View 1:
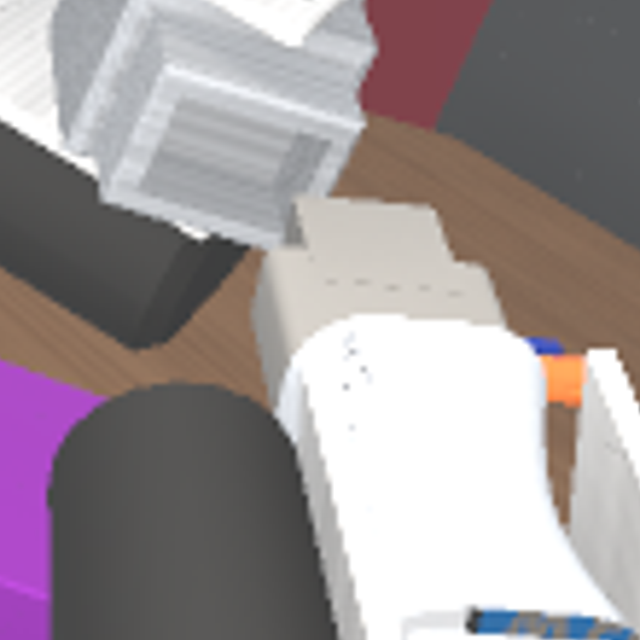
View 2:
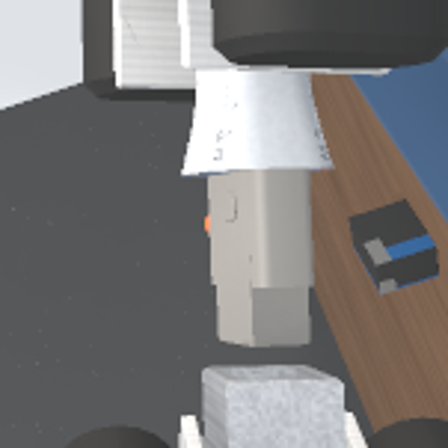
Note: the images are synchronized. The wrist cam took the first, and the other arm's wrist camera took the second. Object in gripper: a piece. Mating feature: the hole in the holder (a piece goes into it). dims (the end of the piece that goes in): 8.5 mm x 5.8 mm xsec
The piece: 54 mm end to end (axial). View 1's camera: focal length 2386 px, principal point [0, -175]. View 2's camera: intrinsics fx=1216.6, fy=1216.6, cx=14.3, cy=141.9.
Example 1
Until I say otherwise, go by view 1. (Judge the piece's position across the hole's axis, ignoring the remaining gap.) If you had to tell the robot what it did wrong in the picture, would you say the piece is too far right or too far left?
I'd say it's too far right.

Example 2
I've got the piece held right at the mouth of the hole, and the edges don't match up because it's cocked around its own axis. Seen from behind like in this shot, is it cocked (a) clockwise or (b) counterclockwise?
b

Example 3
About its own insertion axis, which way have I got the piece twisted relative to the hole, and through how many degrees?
Counterclockwise, through 13 degrees.

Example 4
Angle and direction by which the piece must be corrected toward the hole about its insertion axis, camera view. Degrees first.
13° clockwise

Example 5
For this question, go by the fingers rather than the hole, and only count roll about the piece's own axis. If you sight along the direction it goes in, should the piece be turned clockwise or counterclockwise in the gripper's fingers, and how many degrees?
Counterclockwise, 9 degrees

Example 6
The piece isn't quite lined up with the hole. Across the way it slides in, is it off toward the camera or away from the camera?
away

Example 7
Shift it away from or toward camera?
Toward
